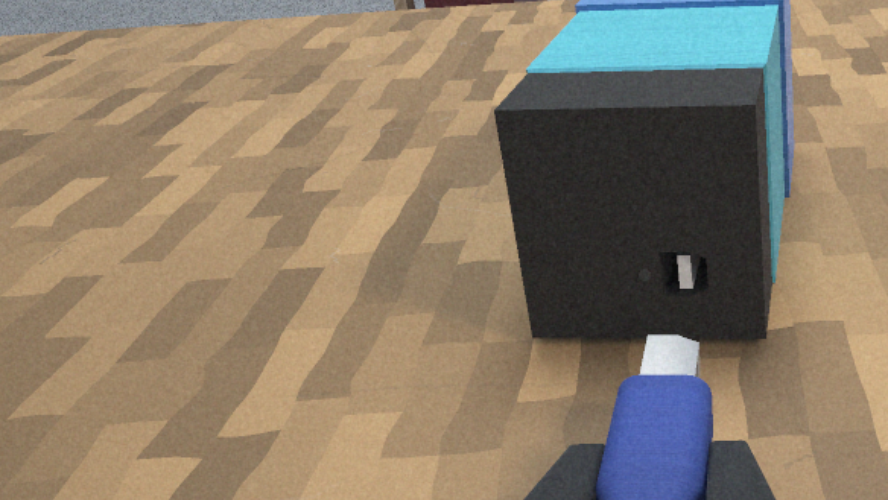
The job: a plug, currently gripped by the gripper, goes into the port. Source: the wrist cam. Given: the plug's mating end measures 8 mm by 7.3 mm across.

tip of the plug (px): [674, 357]
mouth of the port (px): [684, 274]
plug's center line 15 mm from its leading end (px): [664, 424]
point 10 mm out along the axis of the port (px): [675, 304]
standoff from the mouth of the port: 25 mm
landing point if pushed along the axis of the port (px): [696, 273]
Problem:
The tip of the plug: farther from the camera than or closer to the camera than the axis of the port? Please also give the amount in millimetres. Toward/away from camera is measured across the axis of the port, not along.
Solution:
1 mm closer
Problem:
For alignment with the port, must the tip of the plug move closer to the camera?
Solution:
no
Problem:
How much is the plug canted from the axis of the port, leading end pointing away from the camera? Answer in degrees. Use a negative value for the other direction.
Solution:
-1.2
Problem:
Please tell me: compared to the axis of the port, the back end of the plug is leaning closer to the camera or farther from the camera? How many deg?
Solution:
1.2° farther
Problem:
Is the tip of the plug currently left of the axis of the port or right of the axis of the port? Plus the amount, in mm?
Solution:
2 mm right
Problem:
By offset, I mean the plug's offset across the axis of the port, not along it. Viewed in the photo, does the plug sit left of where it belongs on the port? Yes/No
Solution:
No
